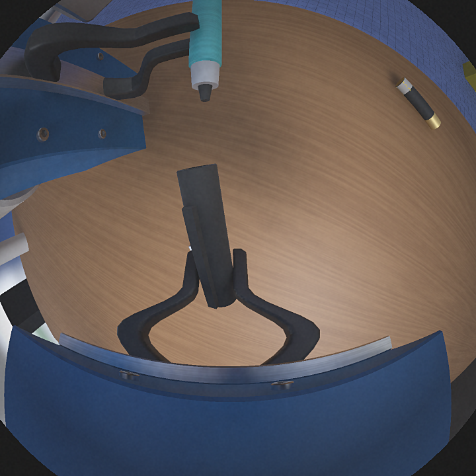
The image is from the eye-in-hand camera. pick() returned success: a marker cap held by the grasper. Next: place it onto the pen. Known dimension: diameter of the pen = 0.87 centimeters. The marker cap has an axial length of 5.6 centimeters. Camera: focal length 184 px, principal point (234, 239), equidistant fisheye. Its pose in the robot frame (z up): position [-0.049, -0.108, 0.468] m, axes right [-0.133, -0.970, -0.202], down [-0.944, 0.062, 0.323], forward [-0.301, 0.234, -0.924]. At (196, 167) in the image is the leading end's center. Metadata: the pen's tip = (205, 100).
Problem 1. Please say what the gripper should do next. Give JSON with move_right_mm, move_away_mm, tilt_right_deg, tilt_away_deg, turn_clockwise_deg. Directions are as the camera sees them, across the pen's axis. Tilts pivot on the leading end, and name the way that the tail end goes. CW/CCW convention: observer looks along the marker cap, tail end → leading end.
{"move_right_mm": 3.3, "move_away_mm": -5.6, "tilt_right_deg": -6, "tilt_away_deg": 1, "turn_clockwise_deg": 0}

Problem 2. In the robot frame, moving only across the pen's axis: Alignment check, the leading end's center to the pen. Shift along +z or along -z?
+z

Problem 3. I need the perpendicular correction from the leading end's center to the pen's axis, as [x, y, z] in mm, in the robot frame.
[-1.2, -5.0, 3.9]

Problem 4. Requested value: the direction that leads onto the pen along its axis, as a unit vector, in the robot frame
[0.98, -0.14, 0.12]

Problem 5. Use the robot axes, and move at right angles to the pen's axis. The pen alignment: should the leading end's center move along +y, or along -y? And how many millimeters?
5.0 mm -y

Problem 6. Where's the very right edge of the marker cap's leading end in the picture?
(216, 163)

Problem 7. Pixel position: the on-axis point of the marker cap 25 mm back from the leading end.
(209, 235)

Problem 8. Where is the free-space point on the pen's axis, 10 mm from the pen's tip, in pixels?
(205, 131)

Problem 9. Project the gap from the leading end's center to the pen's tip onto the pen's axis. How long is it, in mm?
21.1 mm

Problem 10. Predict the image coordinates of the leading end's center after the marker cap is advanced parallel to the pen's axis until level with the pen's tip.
(194, 105)
